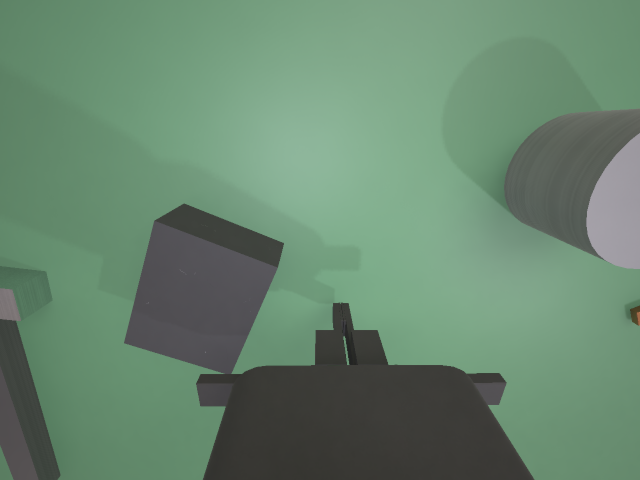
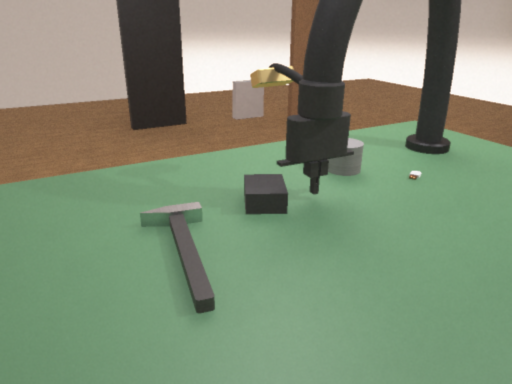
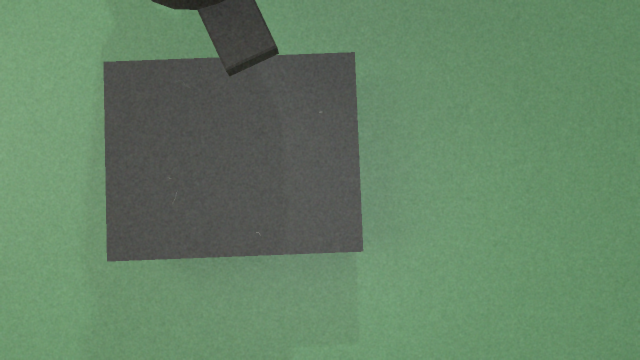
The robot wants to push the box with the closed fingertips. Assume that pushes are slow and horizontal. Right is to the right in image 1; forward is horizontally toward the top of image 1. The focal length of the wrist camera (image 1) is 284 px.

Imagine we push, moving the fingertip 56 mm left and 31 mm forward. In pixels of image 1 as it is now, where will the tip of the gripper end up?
(245, 266)

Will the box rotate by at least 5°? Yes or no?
Yes
